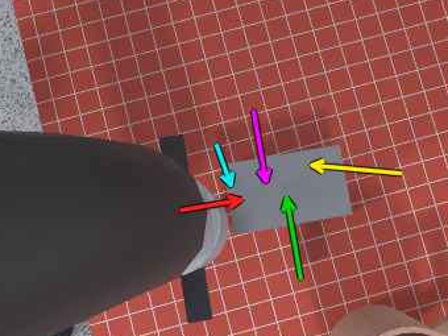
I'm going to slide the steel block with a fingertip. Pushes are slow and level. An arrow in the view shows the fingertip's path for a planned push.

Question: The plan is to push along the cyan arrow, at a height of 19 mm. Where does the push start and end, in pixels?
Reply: From [216, 145] to [230, 185]

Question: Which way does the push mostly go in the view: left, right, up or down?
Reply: down

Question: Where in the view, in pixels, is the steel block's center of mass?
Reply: [286, 191]

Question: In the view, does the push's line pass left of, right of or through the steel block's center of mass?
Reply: Left of it

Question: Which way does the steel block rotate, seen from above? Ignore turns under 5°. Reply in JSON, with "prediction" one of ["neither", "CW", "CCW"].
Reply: {"prediction": "CCW"}
